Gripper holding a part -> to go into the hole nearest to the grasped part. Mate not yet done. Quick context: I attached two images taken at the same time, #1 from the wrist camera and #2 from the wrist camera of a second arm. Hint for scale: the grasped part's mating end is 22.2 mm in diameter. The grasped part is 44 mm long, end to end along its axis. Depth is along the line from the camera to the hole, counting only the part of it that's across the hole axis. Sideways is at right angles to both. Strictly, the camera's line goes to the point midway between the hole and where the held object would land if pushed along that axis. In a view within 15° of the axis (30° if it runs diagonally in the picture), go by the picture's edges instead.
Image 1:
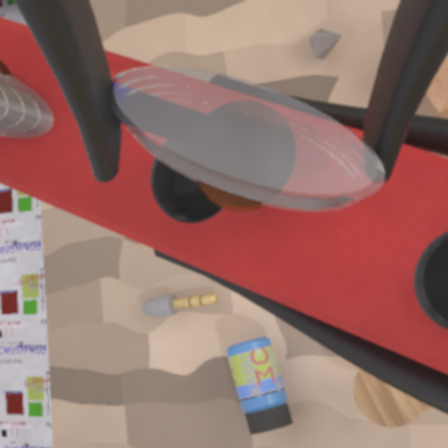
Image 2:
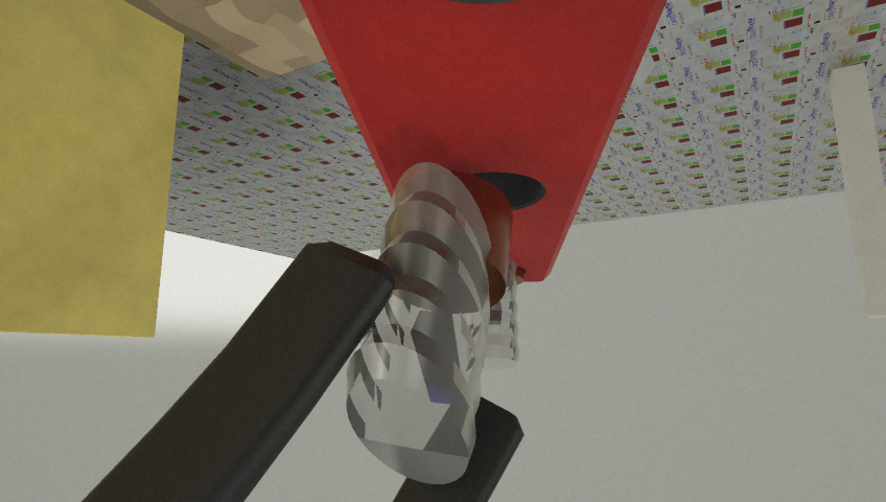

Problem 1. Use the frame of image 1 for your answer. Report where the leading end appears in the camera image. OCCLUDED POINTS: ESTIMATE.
(242, 164)
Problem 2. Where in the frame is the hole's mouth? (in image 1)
(192, 176)
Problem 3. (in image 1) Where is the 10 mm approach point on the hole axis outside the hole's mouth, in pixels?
(175, 171)
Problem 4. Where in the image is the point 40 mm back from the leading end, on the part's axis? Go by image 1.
(243, 134)
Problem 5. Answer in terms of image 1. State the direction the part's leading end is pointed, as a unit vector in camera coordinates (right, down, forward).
[0.09, -0.09, 0.99]
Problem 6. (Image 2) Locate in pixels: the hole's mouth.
(490, 194)
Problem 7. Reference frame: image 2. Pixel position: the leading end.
(454, 209)
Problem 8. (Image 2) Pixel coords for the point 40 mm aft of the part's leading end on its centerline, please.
(416, 418)
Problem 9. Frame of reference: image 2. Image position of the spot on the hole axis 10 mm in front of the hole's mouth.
(491, 238)
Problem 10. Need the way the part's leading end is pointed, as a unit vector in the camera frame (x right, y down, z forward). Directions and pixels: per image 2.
[0.15, -0.81, 0.56]
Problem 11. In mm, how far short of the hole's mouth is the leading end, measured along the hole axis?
8.8 mm
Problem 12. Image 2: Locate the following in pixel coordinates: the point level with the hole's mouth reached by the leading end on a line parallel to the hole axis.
(454, 166)
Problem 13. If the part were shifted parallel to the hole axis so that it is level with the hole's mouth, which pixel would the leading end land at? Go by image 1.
(254, 168)
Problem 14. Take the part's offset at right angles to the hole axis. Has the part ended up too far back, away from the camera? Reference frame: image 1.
No
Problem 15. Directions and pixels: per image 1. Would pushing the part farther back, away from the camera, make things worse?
No
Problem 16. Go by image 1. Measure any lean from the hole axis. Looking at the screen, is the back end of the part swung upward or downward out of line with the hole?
upward
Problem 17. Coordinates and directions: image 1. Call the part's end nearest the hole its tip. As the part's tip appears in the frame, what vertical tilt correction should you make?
Tip tilted up
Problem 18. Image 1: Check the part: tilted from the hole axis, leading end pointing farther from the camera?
yes
